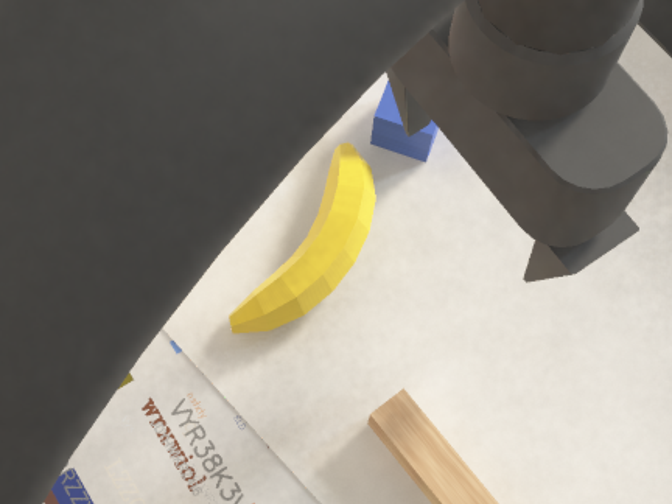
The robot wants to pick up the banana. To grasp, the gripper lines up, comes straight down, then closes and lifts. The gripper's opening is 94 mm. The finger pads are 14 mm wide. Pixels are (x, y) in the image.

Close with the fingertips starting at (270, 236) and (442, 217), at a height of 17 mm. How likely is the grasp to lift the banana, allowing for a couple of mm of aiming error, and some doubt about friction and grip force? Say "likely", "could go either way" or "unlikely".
unlikely
